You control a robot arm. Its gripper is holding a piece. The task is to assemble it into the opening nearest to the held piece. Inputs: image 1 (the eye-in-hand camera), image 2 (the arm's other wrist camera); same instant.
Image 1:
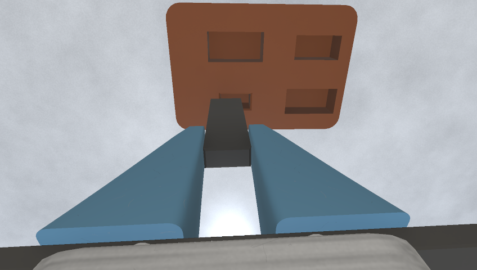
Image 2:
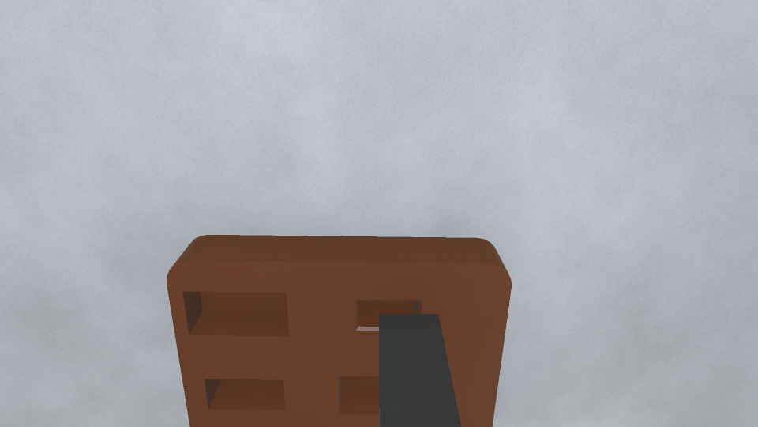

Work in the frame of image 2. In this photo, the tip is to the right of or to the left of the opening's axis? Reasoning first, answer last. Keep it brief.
Tip at (408, 324), opening at (388, 315)
Gap along the axis ≈ 6.1 mm
Pushed straight in, it lands at (407, 314)
Its miss has a component of 18.6 px to the right
Scale that way ≈ 2.8 px/mm
Offset = 18.6 / 2.8 = 6.6 mm
So: Right
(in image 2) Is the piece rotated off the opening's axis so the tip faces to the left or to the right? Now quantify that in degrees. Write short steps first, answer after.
Tip at (408, 324)
30 mm back along its center line: (414, 383)
If it were straight, that would be at (415, 384)
The difference has a component of 1.1 px to the left
At about 3.45 px/mm, that's 1.1 / 3.45 = 0.3 mm
Its rear end leans asin(0.3 / 30) = 1° that way, so its tip points to the right
So: Right, 1 deg
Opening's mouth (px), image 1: (235, 101)
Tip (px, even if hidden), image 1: (226, 105)
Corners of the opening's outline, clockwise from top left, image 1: (220, 94), (250, 94), (250, 109), (220, 109)
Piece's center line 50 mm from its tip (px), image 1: (226, 135)
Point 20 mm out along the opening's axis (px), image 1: (236, 110)
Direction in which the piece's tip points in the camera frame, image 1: [-0.06, -0.44, 0.90]
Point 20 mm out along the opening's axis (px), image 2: (390, 350)
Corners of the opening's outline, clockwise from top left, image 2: (358, 302), (418, 302), (417, 328), (358, 328)
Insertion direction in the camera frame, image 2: [-0.01, -0.38, 0.93]
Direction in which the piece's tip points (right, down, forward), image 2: [0.00, -0.37, 0.93]
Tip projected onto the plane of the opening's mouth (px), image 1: (226, 102)
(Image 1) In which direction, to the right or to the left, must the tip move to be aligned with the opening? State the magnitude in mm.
Right, 6.6 mm
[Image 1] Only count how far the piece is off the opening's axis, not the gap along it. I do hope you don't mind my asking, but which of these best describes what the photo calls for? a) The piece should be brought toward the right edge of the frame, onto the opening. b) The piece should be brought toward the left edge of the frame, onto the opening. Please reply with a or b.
a
